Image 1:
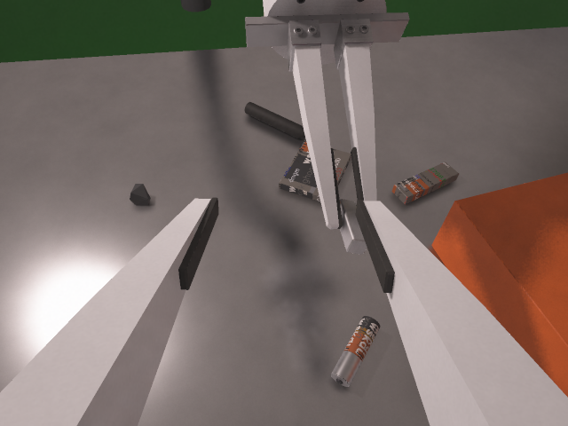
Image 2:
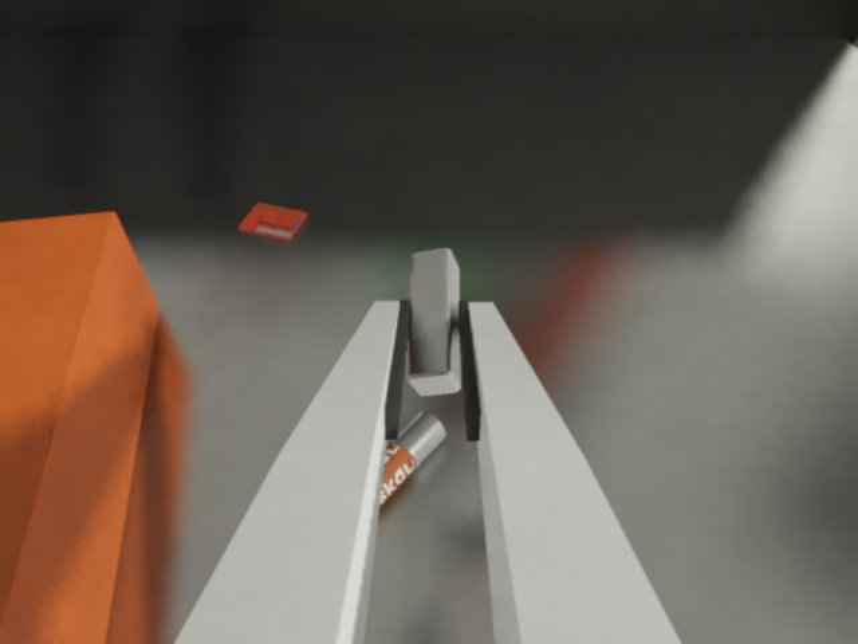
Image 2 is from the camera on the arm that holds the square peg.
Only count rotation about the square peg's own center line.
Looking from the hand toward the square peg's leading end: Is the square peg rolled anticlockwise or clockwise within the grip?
anticlockwise
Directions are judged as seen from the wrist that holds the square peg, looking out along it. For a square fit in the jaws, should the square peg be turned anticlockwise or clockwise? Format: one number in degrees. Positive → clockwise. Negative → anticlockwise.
17
